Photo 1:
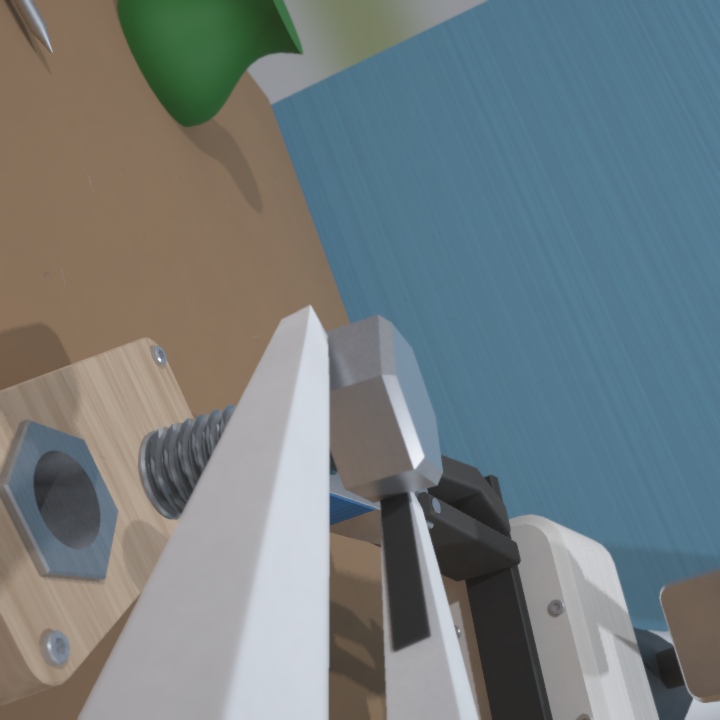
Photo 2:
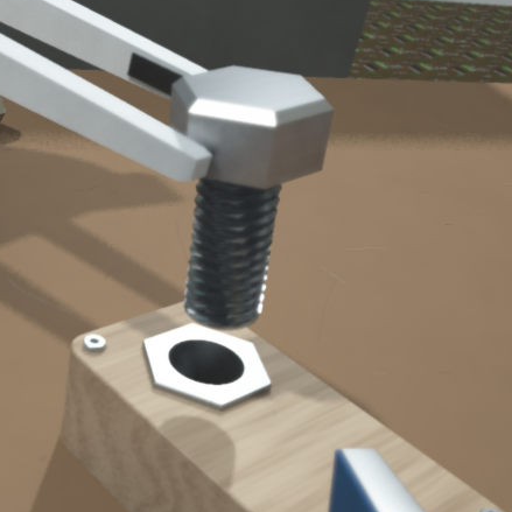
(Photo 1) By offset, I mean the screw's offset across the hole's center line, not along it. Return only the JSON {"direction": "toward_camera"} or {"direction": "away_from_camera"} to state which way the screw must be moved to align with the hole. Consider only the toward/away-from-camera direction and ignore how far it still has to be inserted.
{"direction": "toward_camera"}
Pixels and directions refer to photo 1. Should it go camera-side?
Yes.
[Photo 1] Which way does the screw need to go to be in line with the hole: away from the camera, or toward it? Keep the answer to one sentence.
It needs to go toward the camera.
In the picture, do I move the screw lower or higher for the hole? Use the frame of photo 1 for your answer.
Move it higher in the picture.
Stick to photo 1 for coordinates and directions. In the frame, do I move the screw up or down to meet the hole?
up
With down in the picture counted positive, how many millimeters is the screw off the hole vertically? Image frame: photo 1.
2.2 mm
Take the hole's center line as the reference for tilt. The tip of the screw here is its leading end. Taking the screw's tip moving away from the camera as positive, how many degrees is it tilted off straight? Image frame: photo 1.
3°
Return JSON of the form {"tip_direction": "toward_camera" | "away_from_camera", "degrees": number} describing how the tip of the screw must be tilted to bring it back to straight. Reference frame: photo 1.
{"tip_direction": "toward_camera", "degrees": 3}
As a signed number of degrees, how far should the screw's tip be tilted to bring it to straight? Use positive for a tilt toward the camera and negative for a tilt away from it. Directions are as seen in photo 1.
+3°
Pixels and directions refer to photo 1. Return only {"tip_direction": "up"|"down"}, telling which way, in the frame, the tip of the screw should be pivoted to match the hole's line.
{"tip_direction": "down"}
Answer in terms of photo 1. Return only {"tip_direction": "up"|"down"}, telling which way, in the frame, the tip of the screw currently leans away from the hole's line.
{"tip_direction": "up"}
